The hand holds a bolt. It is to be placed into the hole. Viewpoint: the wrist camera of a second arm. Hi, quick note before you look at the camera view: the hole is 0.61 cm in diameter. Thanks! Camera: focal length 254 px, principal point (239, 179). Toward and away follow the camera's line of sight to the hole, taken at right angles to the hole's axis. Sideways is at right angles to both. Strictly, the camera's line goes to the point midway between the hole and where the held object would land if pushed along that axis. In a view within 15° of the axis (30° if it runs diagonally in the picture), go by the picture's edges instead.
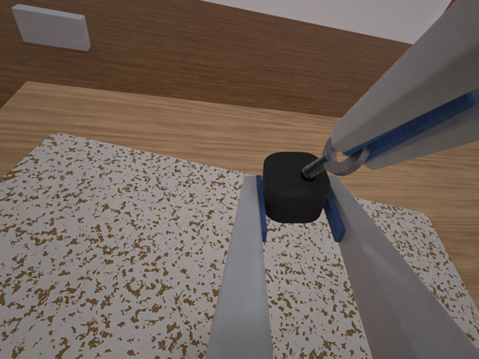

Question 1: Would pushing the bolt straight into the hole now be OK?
No. Tilt the bolt's rear end 34° left and 4° to the far side, pivoting on its tip. Move the bolt 0.7 mm right. Then slide it straight in.
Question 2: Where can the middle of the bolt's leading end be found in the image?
(307, 172)
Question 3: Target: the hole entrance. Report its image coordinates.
(308, 175)
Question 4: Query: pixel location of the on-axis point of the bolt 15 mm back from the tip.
(338, 154)
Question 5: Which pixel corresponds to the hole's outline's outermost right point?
(316, 177)
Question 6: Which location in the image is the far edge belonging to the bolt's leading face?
(308, 168)
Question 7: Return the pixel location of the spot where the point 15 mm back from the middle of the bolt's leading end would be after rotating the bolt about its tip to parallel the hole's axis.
(315, 141)
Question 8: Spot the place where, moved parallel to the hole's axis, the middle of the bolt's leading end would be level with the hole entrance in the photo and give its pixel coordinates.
(306, 175)
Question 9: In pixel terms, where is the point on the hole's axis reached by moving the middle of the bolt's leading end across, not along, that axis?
(309, 173)
